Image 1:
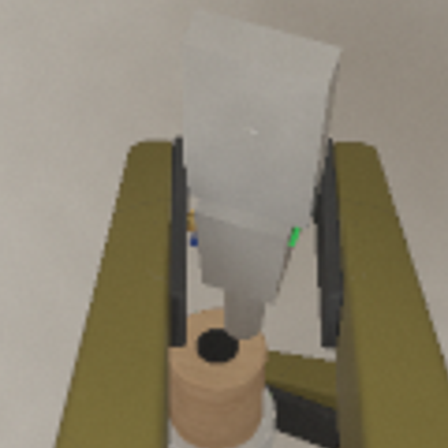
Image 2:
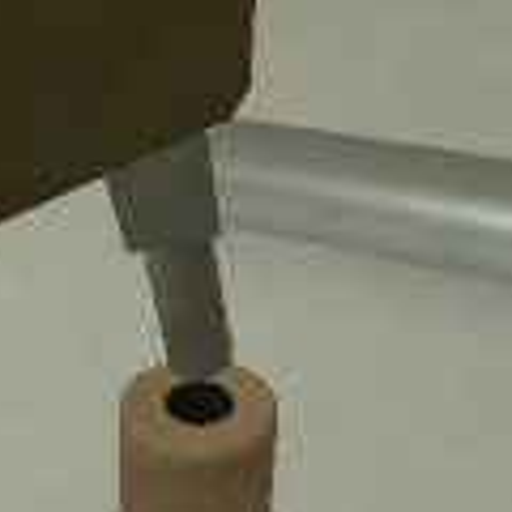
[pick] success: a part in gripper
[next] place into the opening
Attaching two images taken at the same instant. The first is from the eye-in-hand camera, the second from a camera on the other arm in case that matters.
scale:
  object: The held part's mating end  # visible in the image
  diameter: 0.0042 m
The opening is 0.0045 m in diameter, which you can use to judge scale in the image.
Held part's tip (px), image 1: (243, 322)
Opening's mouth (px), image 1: (217, 346)
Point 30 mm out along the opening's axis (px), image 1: (221, 158)
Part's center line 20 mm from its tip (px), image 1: (249, 231)
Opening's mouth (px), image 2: (198, 402)
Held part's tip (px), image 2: (201, 358)
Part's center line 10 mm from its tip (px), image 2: (174, 233)
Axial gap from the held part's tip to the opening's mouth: 0.006 m
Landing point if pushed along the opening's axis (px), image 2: (198, 430)
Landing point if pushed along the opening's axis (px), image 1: (241, 354)
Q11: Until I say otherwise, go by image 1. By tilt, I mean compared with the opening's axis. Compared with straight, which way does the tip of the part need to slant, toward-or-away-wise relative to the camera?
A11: Toward the camera
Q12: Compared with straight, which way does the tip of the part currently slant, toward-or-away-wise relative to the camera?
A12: Away from the camera
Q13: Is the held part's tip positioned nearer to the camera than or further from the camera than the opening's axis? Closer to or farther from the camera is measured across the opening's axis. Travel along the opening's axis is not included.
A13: Nearer
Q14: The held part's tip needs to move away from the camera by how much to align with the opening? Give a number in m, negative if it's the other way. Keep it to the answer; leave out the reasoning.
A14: 0.001
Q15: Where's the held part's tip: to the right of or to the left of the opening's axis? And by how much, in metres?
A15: 0.003 m right
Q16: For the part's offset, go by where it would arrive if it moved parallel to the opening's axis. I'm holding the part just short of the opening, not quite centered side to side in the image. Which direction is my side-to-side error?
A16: Rightward.
